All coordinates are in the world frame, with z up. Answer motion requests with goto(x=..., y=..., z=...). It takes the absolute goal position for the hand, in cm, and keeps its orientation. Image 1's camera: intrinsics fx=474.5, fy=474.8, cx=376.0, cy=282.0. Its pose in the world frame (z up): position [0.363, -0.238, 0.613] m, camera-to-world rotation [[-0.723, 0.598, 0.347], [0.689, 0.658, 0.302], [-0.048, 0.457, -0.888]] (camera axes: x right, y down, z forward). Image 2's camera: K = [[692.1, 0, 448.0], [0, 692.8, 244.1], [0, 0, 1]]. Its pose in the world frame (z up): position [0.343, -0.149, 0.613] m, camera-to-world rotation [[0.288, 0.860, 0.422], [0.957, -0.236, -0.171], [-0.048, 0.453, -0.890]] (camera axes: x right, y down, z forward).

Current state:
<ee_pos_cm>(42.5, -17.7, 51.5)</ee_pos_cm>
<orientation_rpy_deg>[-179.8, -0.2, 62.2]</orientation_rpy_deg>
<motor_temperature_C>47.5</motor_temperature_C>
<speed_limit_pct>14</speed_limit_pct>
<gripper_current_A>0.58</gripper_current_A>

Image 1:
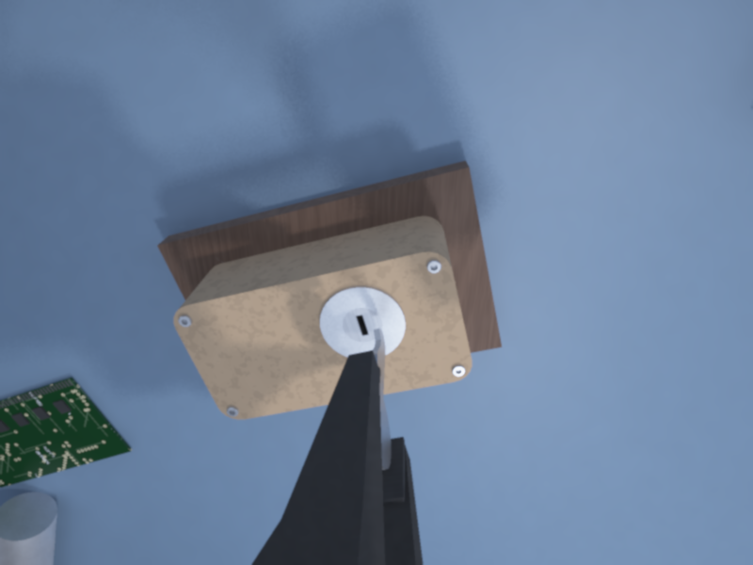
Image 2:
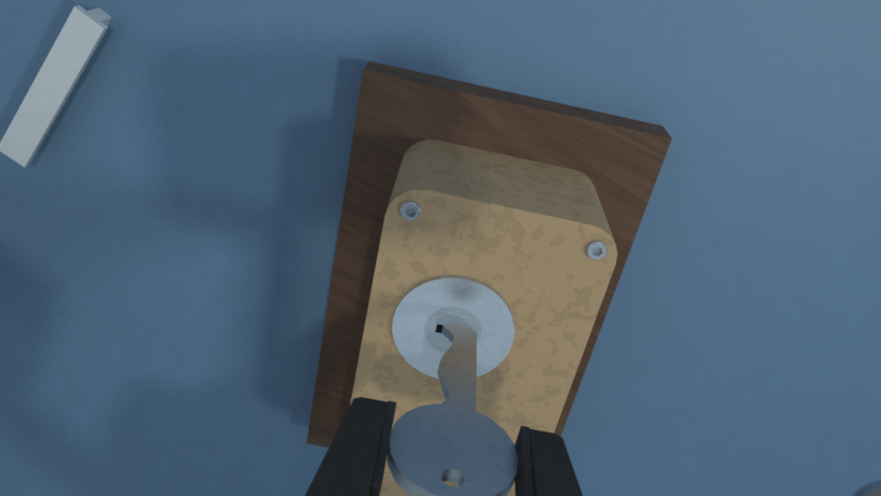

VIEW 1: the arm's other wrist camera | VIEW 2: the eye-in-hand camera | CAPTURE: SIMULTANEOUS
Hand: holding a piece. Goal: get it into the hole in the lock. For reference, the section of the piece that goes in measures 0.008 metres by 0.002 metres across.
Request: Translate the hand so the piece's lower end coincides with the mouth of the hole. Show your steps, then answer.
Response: Now at (42.5, -17.7, 51.5)
Move by (0.6, -0.3, -0.7)
x: 42.5 + 0.6 = 43.1
y: -17.7 - 0.3 = -18.0
z: 51.5 - 0.7 = 50.8
So: goto(x=43.1, y=-18.0, z=50.8)

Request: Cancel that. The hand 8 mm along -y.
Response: goto(x=42.5, y=-18.5, z=51.5)
